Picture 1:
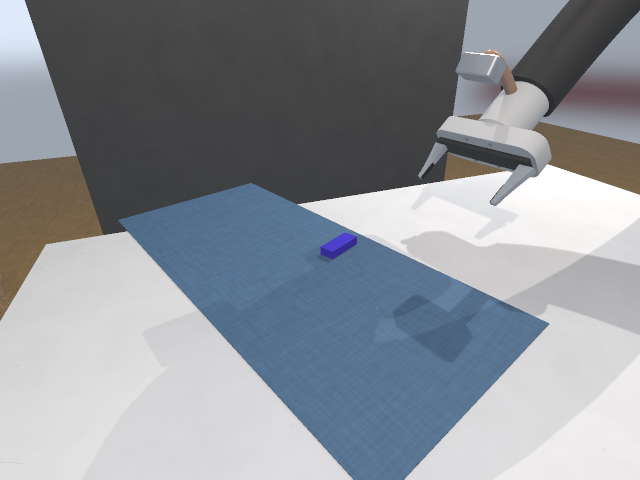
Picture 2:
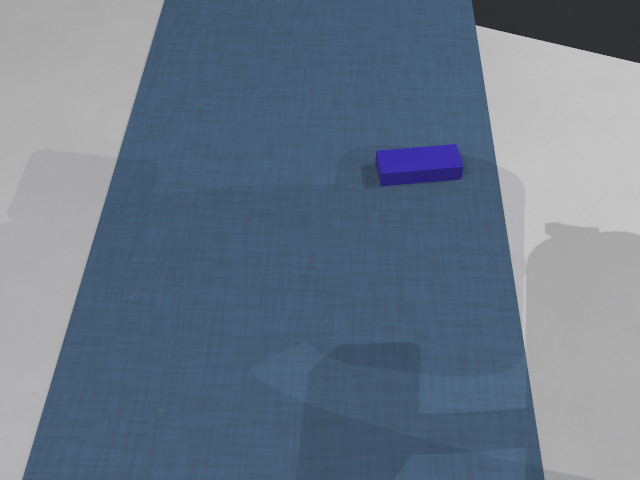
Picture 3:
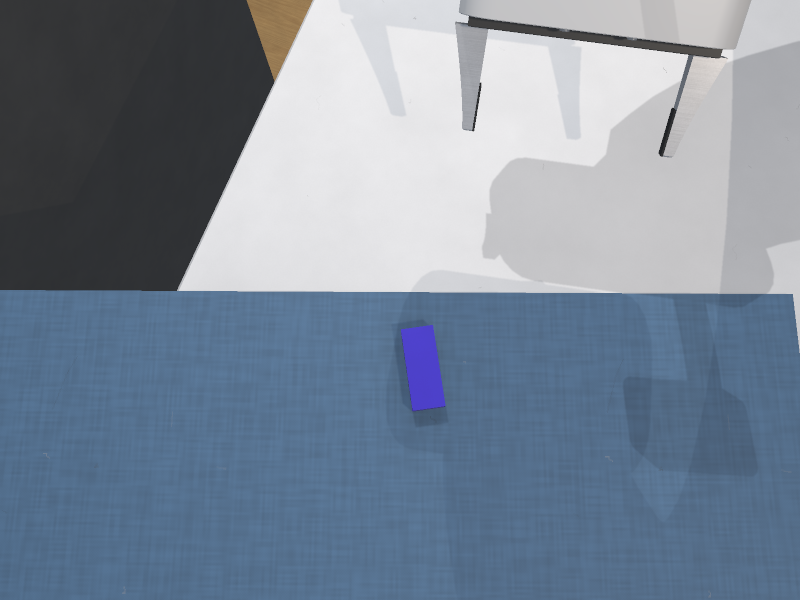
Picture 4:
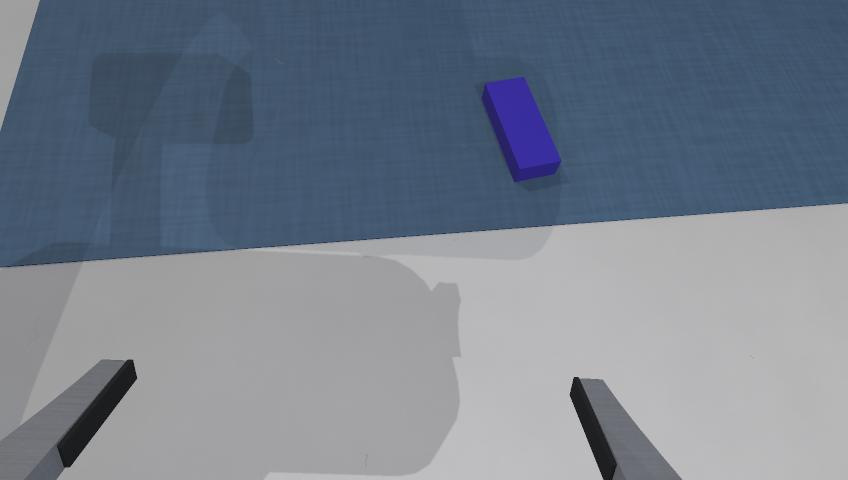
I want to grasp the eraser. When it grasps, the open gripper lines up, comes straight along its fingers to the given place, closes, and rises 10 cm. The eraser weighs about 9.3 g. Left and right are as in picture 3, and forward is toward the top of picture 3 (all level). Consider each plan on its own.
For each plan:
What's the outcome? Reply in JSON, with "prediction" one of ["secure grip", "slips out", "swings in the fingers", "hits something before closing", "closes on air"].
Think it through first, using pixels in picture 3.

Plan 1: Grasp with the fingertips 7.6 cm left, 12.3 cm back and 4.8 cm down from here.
Open fingertips: (344, 355) and (519, 380)
Their height above the table: 2.5 cm
Way in: clear.
Between the pads: nothing. They close 1.5 cm to the side of it.
Answer: {"prediction": "closes on air"}

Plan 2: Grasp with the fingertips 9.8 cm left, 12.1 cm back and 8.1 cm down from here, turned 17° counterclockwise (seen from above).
Open fingertips: (314, 382) and (475, 357)
Their height above the table: -0.8 cm
Way in: a finger hits the table at (309, 361).
Answer: {"prediction": "hits something before closing"}

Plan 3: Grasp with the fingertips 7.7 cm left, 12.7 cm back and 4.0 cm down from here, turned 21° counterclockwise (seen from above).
Open fingertips: (342, 392) and (516, 351)
Their height above the table: 3.2 cm
Way in: clear.
Between the pads: nothing. They close 2.4 cm to the side of it.
Answer: {"prediction": "closes on air"}
